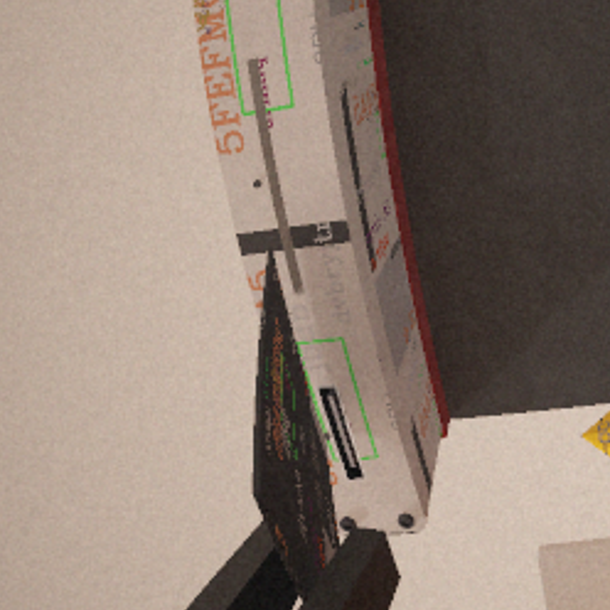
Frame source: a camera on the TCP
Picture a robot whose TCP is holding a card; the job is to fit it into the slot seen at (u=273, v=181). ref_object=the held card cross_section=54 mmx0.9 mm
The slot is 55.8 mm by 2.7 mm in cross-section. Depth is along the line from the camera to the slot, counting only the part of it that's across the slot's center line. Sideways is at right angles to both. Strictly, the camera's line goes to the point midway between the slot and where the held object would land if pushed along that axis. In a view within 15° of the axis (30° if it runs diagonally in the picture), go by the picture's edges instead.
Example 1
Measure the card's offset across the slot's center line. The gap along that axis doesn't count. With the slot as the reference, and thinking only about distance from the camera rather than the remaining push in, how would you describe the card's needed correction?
Closer to the camera

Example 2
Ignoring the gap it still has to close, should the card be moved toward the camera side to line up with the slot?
Yes

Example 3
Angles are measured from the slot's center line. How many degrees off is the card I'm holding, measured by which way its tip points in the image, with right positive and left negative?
-13°

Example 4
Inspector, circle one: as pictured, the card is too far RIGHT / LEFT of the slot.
Right

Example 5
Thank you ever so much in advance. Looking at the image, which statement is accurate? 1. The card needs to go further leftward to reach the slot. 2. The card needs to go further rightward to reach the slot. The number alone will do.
1

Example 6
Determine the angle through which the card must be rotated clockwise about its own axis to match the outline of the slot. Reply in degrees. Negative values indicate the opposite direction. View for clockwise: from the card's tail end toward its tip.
-1

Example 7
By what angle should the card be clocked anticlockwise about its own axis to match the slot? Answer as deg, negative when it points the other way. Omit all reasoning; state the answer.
1

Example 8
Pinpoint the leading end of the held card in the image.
[297, 352]

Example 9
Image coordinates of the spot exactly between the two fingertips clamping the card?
[335, 542]

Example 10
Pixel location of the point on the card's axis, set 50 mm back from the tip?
[303, 482]

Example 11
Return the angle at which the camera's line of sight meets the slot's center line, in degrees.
27 degrees

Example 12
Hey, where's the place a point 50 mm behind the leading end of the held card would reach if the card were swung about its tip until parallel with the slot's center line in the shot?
[226, 487]

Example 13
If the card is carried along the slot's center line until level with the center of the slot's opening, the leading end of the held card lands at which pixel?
[305, 337]
